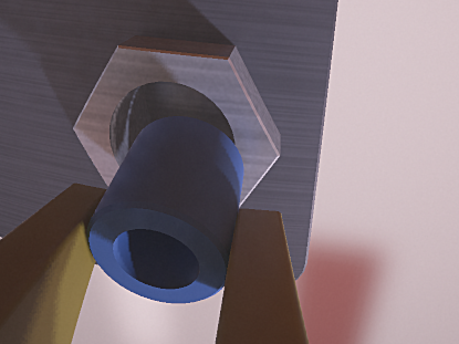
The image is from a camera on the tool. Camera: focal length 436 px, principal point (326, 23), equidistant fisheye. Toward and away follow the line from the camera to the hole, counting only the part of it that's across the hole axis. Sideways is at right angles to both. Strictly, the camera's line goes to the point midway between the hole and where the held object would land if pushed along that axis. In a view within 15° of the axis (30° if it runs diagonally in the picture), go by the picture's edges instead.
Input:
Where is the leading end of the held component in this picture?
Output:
(186, 166)
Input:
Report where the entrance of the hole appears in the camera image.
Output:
(170, 144)
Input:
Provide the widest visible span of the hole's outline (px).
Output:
132 px
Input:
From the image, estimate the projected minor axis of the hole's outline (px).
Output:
112 px
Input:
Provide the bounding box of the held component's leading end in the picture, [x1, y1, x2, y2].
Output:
[132, 116, 243, 209]
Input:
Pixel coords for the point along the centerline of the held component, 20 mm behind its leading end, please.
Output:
(160, 246)
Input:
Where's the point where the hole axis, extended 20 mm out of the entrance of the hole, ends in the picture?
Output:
(137, 202)
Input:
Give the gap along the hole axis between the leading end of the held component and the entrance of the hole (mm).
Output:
3.1 mm
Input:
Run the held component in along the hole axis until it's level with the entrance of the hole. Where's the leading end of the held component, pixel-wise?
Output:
(190, 158)
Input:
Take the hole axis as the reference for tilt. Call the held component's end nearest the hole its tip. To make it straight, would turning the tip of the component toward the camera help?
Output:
No
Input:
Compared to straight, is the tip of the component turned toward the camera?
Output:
Yes
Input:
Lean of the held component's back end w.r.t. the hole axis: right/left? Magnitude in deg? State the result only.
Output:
right, 3 degrees
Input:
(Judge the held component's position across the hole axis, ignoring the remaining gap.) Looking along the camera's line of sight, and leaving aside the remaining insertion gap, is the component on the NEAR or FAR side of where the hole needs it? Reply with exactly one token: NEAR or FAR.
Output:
FAR
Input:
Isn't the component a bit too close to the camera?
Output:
No
